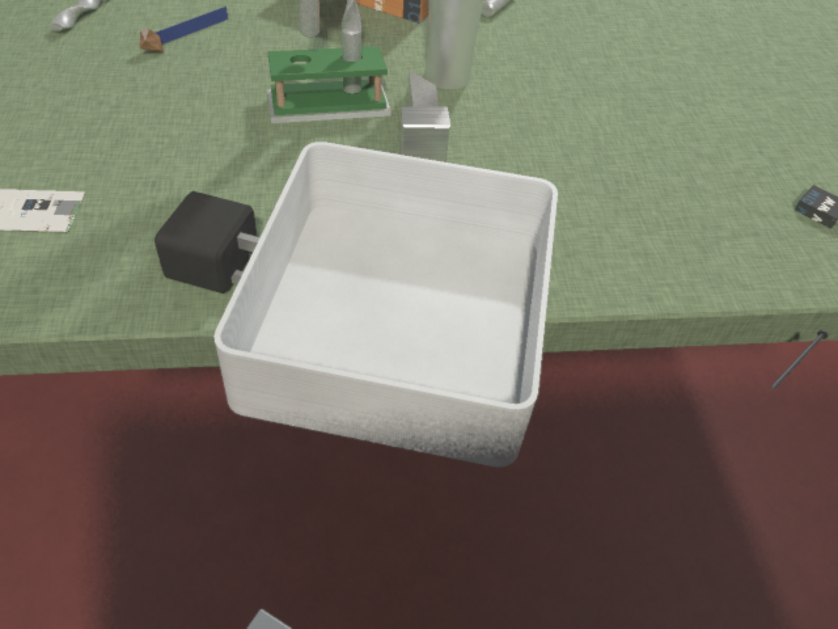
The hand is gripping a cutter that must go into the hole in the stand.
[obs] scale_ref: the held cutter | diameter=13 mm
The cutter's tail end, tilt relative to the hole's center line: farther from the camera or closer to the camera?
Closer
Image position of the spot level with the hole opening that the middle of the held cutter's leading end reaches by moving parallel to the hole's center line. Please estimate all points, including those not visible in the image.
(310, 59)
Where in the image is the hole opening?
(300, 59)
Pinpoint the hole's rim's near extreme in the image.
(300, 64)
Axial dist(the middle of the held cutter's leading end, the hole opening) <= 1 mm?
No
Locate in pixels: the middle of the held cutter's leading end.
(309, 32)
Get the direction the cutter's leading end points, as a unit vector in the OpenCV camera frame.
[-0.08, 0.62, 0.78]
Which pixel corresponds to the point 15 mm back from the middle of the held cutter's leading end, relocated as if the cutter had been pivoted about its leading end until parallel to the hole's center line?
(308, 10)
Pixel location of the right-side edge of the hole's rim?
(311, 59)
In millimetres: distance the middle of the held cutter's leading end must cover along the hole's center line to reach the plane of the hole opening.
18.6 mm
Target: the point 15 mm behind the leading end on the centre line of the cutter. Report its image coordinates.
(309, 11)
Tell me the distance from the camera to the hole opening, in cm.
54.1 cm
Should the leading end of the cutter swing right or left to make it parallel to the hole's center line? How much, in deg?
1.5° right
